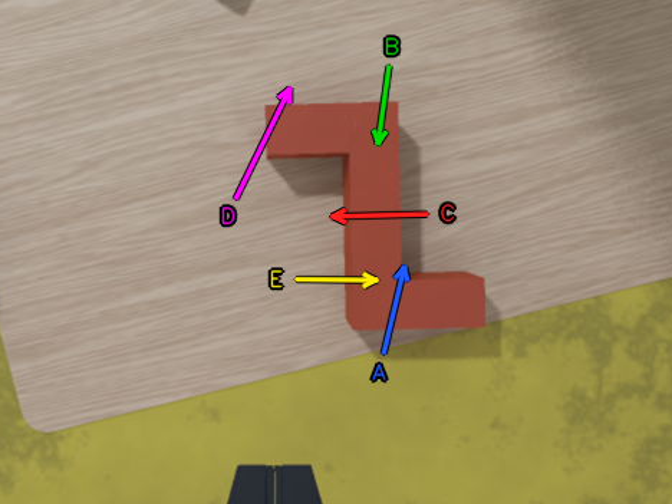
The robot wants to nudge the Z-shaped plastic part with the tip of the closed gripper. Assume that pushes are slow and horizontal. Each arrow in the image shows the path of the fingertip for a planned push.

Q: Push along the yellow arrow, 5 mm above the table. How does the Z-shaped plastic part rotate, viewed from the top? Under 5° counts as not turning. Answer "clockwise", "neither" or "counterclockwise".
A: counterclockwise
